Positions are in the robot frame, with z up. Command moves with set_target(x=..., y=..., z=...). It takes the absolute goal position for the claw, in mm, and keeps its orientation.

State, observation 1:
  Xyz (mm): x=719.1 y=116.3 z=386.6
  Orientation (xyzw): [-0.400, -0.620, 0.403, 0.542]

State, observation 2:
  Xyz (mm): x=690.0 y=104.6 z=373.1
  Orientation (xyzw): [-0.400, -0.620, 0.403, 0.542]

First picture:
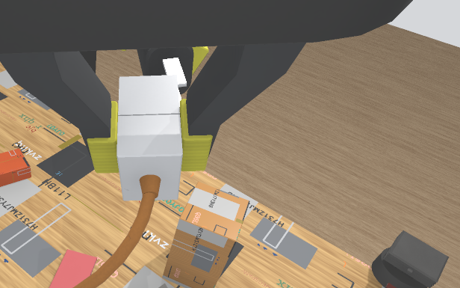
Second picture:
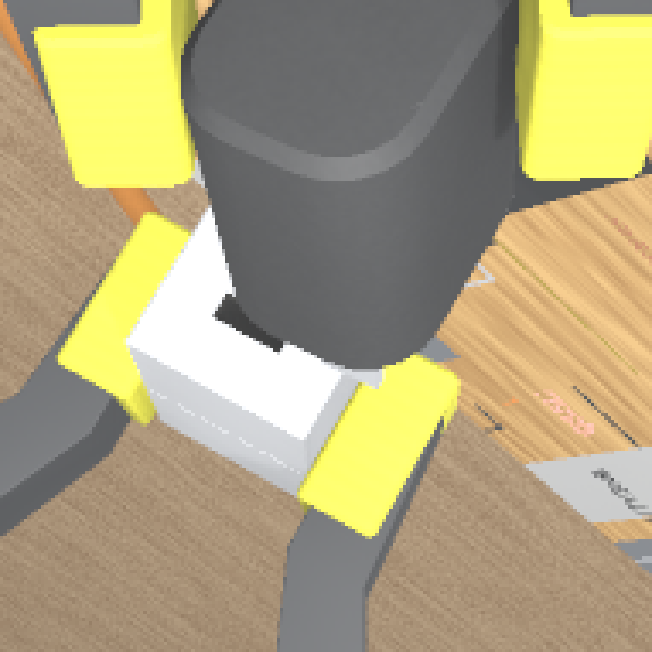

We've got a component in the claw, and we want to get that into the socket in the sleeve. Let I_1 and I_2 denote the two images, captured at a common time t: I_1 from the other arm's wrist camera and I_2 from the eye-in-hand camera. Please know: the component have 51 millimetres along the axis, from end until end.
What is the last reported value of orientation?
[-0.400, -0.620, 0.403, 0.542]

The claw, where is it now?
x=690.0 y=104.6 z=373.1
